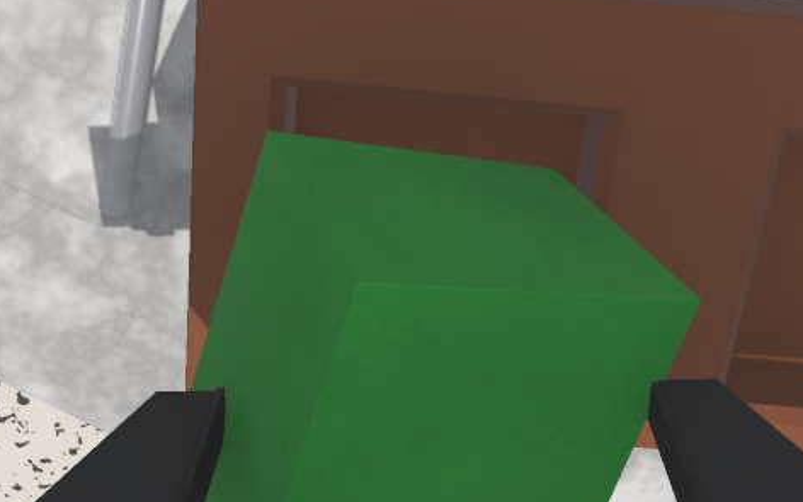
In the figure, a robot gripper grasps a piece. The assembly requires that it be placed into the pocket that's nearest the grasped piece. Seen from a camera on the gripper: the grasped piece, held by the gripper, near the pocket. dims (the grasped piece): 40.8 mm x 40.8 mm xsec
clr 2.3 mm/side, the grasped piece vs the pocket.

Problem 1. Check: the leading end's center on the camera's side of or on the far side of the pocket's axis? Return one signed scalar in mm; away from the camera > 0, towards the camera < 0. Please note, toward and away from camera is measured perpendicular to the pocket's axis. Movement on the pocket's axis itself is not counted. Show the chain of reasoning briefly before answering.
Leading end at [374, 291], pocket at [431, 251]
Gap along the axis ≈ 15.4 mm
Pushed straight in, it lands at [380, 236]
Its miss has a component of 13.7 px towards the camera
Scale that way ≈ 6.13 px/mm
Offset = 13.7 / 6.13 = 2.2 mm
So: -2.2
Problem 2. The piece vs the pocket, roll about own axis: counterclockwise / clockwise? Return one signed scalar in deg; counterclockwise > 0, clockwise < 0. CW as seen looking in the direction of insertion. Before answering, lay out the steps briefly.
Across its leading end, its midline runs from [221, 284] to [503, 297]
Matched to the pocket, that would run from [215, 316] to [511, 270]
So it's rolled about 12° clockwise
So: -12
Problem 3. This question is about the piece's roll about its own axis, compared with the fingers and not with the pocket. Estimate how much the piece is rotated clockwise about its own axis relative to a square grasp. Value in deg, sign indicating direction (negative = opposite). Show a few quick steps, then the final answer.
Across its leading end, its midline runs from [221, 284] to [503, 297]
Square in the fingers, that would run from [216, 337] to [512, 251]
So it's rolled about 21° clockwise
So: 21
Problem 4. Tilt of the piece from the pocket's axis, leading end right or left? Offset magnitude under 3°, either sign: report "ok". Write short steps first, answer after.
Leading end at [374, 291]
30 mm back along its center line: [477, 458]
If it were straight, that would be at [357, 451]
The difference has a component of 120.4 px right
At about 9.95 px/mm, that's 120.4 / 9.95 = 12.1 mm
Its back end leans asin(12.1 / 30) = 24° that way, so its leading end points left
So: Left
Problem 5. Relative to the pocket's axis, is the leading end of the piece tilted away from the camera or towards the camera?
Towards
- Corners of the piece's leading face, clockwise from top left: [266, 130], [553, 168], [456, 416], [179, 425]
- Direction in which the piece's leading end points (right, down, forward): [-0.41, -0.38, 0.83]
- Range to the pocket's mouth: 13.6 cm
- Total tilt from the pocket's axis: 24°
